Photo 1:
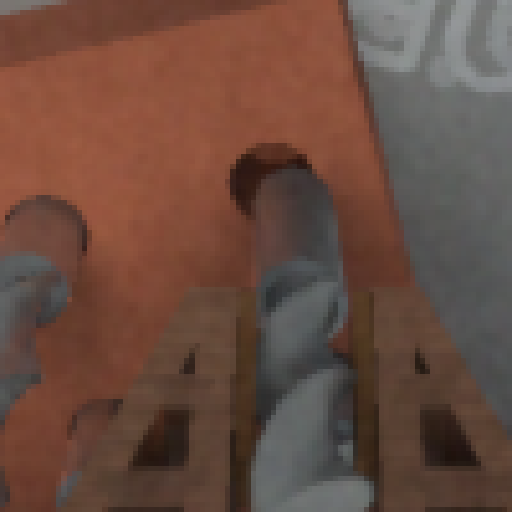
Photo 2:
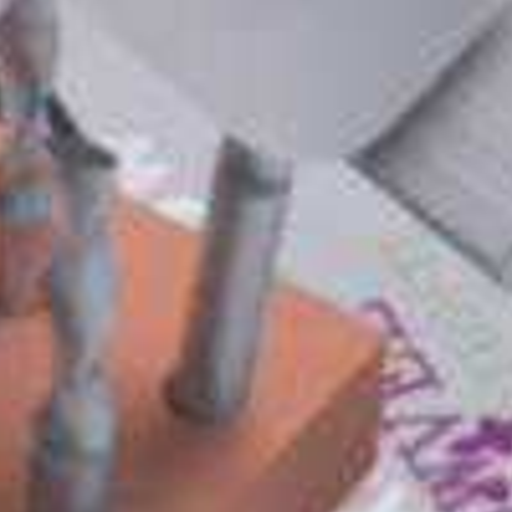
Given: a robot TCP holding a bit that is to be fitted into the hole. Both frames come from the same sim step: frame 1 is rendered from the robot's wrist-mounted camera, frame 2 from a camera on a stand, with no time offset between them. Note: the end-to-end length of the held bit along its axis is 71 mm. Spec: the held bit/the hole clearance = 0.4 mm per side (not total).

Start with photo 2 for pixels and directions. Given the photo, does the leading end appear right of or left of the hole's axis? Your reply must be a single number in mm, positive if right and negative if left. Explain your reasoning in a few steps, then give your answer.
Leading end at [207, 398], hole at [204, 390]
Gap along the axis ≈ 1.6 mm
Pushed straight in, it lands at [207, 409]
Its miss has a component of 3.7 px right
Scale that way ≈ 9.8 px/mm
Offset = 3.7 / 9.8 = 0.4 mm
So: +0.4
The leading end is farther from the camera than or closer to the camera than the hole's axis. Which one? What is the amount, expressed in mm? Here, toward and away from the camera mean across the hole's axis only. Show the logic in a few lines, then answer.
Photo 2: leading end at [207, 398], hole at [204, 390]
Photo 1: leading end at [293, 203], hole at [272, 183]
Let g be the gap along the axis, d the offset away from photo 2's camera, and s the offset to the right in photo 2
s ≈ 0.4 mm
In photo 2 it looks -0.8 mm out along the axis: 0.68 g + 0.74 d = -0.8
In photo 1 it looks 1.9 mm out along the axis: 0.37 g - 0.61 d - 0.7 s = 1.9
Solving: g = 1.6 mm, d = -2.6 mm
So: 2.6 mm closer
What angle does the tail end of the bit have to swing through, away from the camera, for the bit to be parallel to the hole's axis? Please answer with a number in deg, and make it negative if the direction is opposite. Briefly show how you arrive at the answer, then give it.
Leading end at [207, 398]
30 mm back along its center line: [252, 181]
If it were straight, that would be at [220, 191]
The difference has a component of 13.9 px farther from the camera
At about 7.27 px/mm, that's 13.9 / 7.27 = 1.9 mm
Its tail end leans asin(1.9 / 30) = 4° that way, so its leading end points closer to the camera
So: -4
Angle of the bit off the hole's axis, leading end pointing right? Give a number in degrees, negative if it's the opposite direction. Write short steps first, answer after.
Leading end at [207, 398]
30 mm back along its center line: [252, 181]
If it were straight, that would be at [220, 191]
The difference has a component of 31.0 px right
At about 10.24 px/mm, that's 31.0 / 10.24 = 3.0 mm
Its tail end leans asin(3.0 / 30) = 6° that way, so its leading end points left
So: -6
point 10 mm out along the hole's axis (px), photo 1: [270, 222]
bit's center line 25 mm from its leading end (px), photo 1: [298, 281]
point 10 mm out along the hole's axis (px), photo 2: [208, 323]
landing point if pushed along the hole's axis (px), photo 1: [293, 197]
